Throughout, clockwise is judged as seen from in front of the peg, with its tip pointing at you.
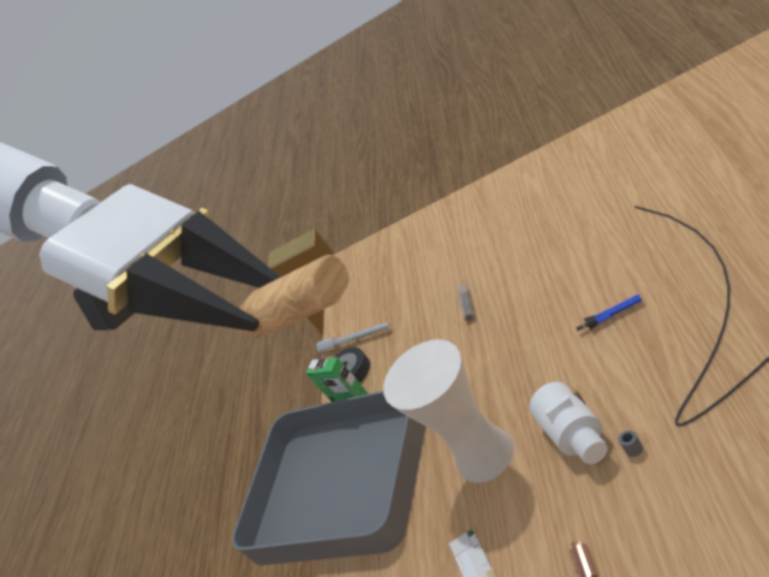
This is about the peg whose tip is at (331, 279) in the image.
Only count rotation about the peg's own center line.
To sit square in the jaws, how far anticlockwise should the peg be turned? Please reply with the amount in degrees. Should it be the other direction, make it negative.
-4
